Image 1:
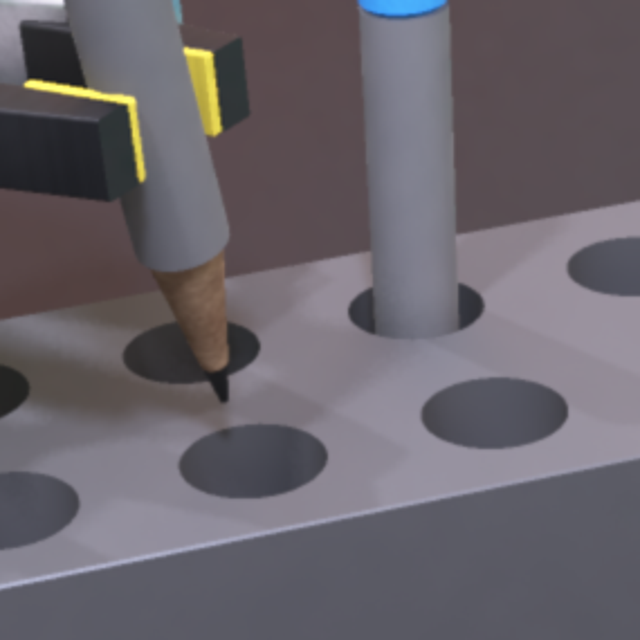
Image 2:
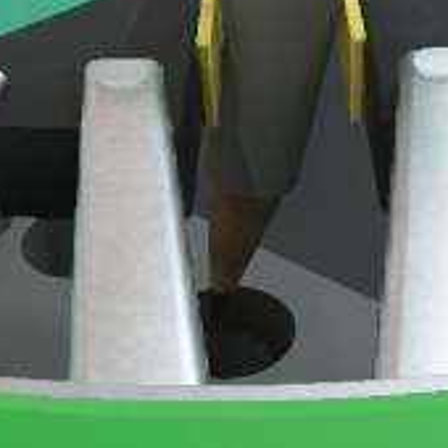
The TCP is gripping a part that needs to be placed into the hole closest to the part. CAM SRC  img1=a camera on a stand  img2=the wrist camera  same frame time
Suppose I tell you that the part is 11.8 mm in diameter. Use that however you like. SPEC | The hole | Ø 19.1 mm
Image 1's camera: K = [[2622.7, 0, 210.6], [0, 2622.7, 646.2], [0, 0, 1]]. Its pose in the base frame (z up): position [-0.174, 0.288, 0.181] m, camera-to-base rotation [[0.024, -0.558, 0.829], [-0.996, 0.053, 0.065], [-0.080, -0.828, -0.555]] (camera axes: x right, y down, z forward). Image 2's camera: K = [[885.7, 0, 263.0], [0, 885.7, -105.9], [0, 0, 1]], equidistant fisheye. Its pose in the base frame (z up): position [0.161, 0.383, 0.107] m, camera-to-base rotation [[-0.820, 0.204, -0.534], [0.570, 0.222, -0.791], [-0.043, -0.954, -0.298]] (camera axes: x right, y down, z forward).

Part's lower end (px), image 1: (224, 400)
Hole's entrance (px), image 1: (253, 460)
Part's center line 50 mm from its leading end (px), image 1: (135, 68)
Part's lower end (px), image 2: (215, 318)
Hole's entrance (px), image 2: (228, 330)
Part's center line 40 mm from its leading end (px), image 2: (273, 61)
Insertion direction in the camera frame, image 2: [0.04, 0.95, 0.30]
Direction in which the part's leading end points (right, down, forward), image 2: [-0.19, 0.94, 0.29]
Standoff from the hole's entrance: 7 mm
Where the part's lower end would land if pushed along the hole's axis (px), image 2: (219, 353)
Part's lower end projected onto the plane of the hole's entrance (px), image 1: (228, 448)
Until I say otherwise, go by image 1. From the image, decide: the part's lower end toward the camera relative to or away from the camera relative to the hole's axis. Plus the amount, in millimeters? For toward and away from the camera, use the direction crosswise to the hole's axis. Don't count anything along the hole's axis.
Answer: Away, 4 mm
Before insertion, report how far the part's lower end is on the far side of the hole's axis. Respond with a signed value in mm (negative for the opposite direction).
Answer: +4
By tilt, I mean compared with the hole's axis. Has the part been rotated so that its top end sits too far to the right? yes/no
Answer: no
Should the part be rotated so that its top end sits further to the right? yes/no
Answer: yes
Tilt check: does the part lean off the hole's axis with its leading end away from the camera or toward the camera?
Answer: Away
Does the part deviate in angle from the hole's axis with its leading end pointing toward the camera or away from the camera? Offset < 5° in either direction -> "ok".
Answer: Away
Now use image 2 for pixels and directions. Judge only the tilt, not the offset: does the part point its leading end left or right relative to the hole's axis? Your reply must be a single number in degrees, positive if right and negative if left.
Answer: -13
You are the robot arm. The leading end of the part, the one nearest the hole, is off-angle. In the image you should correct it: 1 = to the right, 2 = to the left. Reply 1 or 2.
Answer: 1
